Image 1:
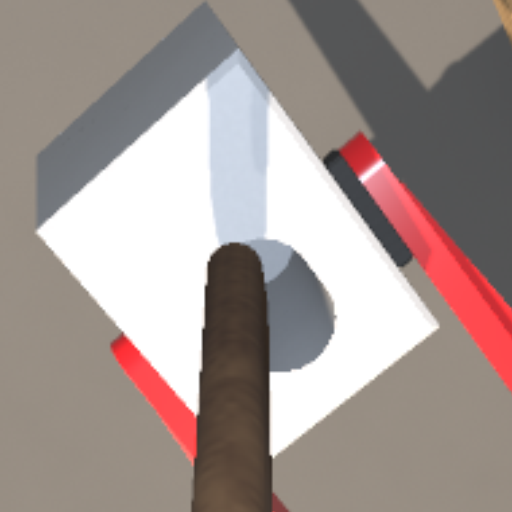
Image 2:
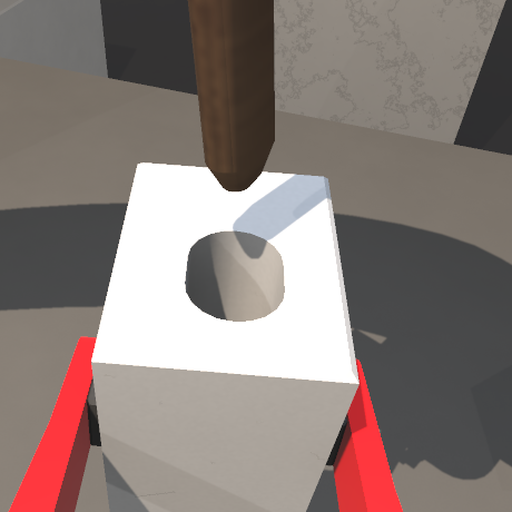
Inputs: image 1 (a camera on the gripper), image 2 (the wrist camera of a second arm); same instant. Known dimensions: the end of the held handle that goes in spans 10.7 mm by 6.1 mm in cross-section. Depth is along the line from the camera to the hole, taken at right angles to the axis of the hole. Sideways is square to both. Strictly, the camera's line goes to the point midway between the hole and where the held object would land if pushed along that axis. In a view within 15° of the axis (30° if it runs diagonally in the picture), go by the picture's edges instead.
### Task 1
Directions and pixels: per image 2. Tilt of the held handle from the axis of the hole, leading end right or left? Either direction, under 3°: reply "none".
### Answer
Right
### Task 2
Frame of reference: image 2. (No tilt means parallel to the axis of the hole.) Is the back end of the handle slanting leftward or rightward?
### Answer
It slants leftward.
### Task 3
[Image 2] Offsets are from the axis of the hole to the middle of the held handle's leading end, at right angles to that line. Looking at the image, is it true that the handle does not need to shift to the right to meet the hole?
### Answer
No
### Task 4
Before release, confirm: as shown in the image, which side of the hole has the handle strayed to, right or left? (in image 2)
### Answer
Left
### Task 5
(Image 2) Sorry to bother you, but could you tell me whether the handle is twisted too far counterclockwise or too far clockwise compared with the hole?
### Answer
Clockwise
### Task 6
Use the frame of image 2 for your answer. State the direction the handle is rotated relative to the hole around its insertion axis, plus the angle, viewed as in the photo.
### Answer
clockwise, 29°
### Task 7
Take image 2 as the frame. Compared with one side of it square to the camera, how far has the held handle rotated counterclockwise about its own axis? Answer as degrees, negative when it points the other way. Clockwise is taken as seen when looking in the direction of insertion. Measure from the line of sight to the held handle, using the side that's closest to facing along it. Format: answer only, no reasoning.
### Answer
-32
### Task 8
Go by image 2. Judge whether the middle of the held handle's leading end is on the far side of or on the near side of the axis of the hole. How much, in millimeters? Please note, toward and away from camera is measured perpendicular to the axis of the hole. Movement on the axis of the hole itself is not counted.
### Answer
Far side, 8.2 mm
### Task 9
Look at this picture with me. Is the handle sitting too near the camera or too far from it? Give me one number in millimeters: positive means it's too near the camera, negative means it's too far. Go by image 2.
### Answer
-8.2 mm
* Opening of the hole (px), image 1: (273, 307)
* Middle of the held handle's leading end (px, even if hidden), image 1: (238, 276)
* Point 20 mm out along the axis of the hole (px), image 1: (297, 364)
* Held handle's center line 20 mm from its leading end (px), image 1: (236, 354)
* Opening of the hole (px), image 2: (235, 272)
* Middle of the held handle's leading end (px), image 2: (242, 177)
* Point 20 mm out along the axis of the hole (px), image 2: (254, 126)
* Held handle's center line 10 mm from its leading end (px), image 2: (237, 101)
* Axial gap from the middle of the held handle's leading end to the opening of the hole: 8.6 mm
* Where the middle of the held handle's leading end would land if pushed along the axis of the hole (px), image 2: (235, 232)
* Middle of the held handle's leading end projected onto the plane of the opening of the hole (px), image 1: (229, 254)
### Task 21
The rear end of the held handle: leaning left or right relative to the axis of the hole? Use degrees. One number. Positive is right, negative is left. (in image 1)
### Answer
-9
